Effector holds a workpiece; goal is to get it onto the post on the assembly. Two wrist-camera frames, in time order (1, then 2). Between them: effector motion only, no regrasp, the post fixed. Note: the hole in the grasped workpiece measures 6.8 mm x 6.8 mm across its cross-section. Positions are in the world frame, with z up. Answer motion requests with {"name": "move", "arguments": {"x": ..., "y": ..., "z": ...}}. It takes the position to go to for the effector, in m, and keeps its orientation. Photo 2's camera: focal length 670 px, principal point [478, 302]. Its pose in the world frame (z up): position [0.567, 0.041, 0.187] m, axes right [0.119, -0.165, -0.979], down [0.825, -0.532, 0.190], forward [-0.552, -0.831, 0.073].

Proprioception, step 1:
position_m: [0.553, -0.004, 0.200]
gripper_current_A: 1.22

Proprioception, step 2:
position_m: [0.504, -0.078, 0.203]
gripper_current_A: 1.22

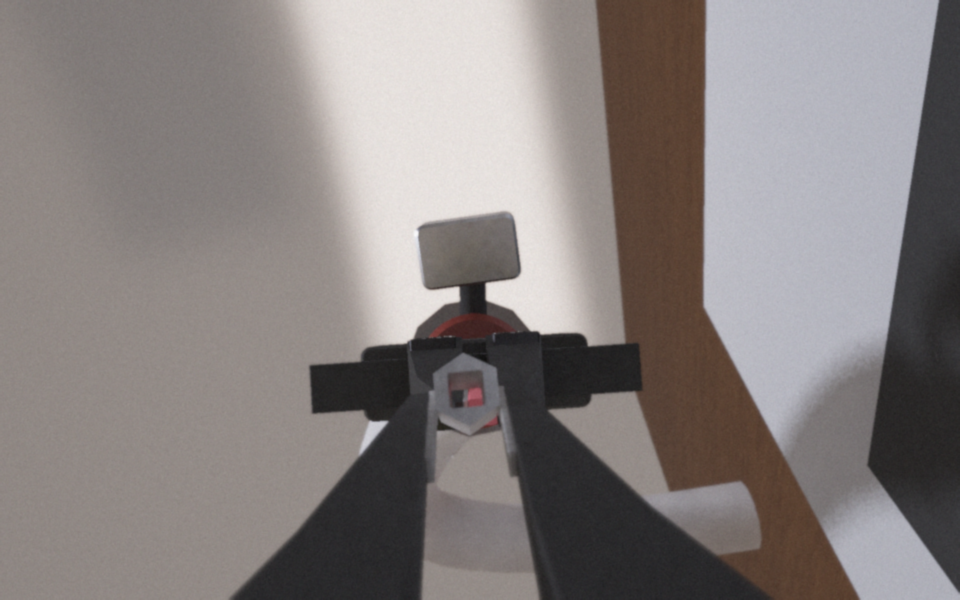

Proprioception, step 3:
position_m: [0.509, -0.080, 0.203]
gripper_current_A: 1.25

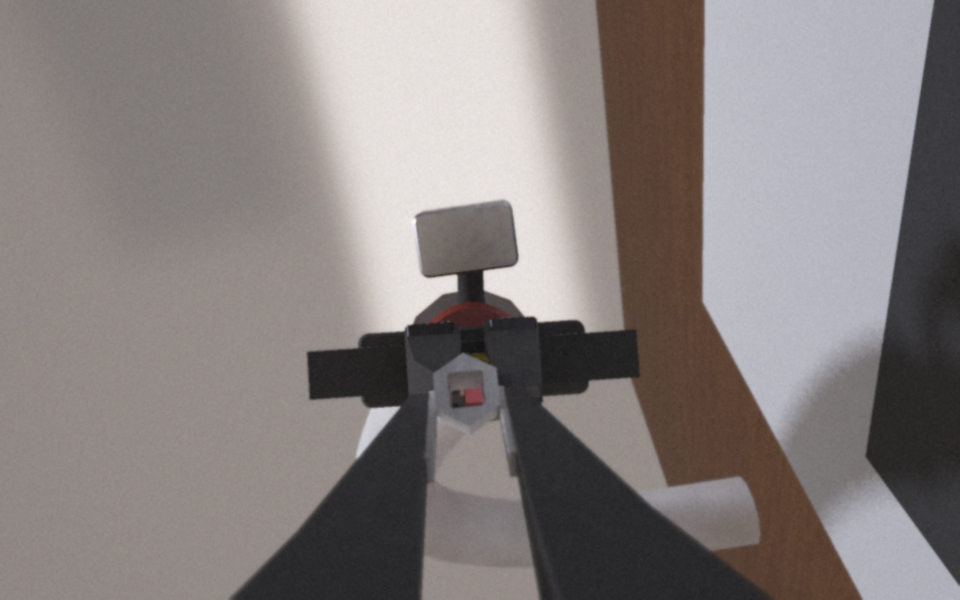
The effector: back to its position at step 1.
{"name": "move", "arguments": {"x": 0.553, "y": -0.004, "z": 0.200}}
